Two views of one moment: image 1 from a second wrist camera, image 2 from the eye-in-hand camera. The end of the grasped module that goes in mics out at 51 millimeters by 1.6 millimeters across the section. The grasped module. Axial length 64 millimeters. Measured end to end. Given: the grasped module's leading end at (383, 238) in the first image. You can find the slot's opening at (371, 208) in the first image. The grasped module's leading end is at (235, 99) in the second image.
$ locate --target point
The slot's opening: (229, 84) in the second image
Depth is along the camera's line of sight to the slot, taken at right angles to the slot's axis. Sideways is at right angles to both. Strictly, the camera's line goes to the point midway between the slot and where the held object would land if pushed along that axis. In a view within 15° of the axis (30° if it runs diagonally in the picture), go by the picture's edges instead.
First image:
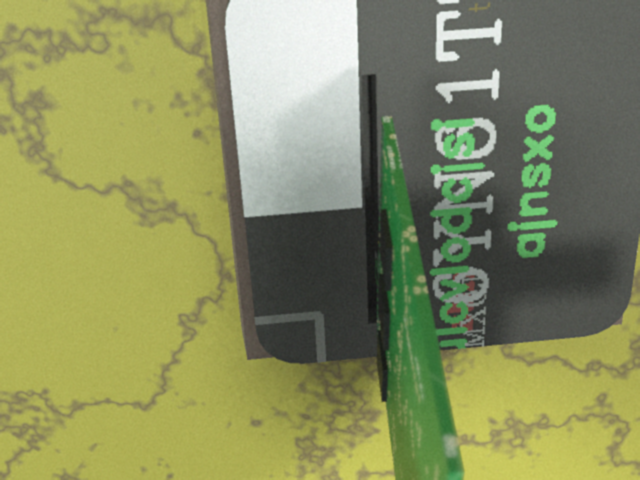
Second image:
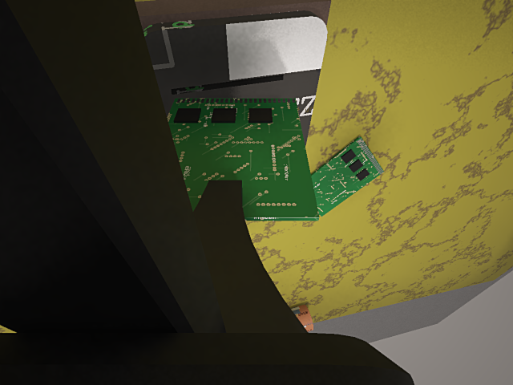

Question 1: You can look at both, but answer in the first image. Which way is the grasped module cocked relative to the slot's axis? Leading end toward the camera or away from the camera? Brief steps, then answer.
Leading end at (383, 238)
30 mm back along its center line: (403, 370)
If it were straight, that would be at (417, 328)
The difference has a component of 39.4 px away from the camera
At about 5.62 px/mm, that's 39.4 / 5.62 = 7.0 mm
Its back end leans asin(7.0 / 30) = 13° that way, so its leading end points toward the camera
So: toward
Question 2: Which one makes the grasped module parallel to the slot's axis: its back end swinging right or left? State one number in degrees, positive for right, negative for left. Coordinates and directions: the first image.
8
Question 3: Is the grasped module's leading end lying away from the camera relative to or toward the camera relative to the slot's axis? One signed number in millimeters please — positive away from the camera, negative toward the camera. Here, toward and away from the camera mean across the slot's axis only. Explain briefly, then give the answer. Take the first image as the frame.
The first image: leading end at (383, 238), slot at (371, 208)
The second image: leading end at (235, 99), slot at (229, 84)
Let g be the gap along the axis, d the offset away from the first image's camera, and s the offset to the right in the first image
s ≈ 0.0 mm
In the first image it looks 5.7 mm out along the axis: 0.43 g + 0.9 d = 5.7
In the second image it looks 6.6 mm out along the axis: 0.5 g + 0.01 d + 0.87 s = 6.6
Solving: g = 13.2 mm, d = 0.0 mm
So: 0.0
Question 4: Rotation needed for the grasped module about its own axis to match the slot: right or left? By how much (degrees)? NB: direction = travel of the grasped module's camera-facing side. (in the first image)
0°
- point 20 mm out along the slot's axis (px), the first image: (389, 255)
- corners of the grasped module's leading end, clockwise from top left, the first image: (381, 119), (391, 118), (384, 332), (376, 332)
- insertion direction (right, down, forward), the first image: [-0.09, -0.43, 0.90]
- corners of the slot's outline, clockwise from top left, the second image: (170, 89), (283, 74), (283, 79), (171, 94)
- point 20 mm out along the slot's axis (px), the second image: (239, 108)
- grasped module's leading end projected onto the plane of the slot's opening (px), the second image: (229, 84)
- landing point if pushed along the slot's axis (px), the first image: (371, 208)
